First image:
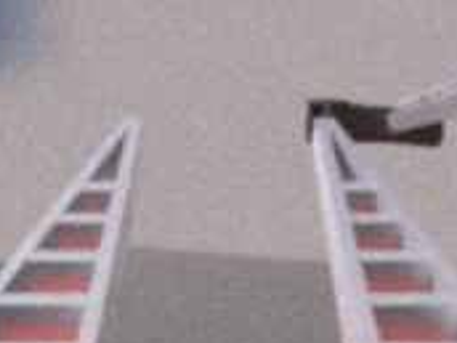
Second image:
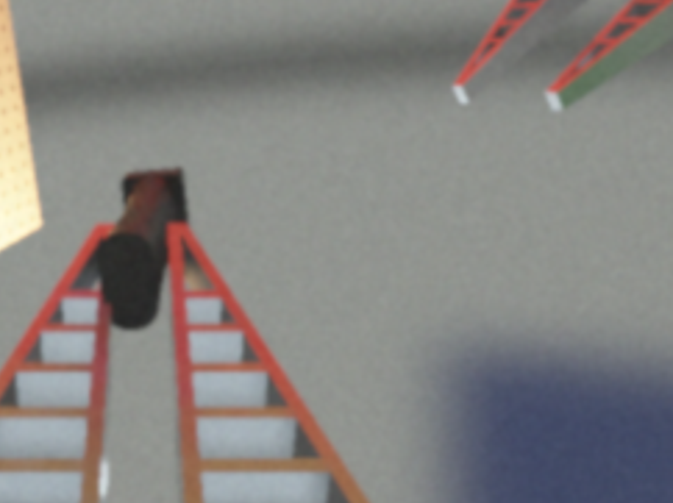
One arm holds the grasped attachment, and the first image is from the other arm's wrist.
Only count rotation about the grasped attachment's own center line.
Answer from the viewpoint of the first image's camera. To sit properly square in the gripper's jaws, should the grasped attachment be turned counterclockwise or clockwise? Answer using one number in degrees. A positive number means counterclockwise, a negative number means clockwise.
7
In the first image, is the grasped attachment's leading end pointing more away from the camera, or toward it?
toward
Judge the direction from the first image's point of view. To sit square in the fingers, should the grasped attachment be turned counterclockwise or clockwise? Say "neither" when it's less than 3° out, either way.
counterclockwise
